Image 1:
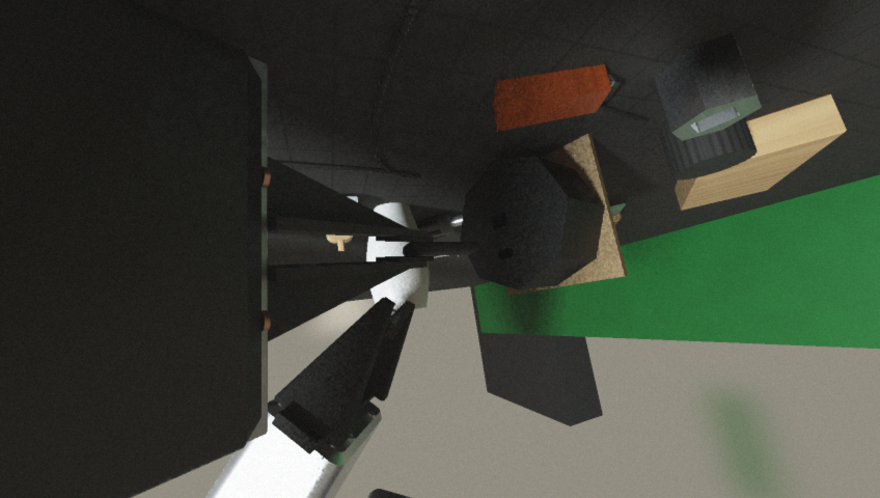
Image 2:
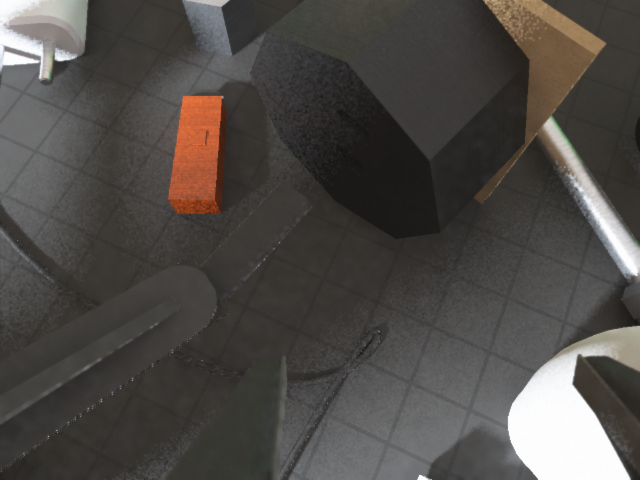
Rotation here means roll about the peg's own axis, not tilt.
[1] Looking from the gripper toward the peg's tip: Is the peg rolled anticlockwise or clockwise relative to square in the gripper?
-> anticlockwise

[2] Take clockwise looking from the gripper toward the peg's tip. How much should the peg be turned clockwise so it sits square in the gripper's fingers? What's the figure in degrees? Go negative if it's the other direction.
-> 18

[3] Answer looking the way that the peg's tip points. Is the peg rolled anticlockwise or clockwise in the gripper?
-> anticlockwise

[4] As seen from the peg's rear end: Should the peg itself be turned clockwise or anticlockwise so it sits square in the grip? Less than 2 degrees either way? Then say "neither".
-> clockwise
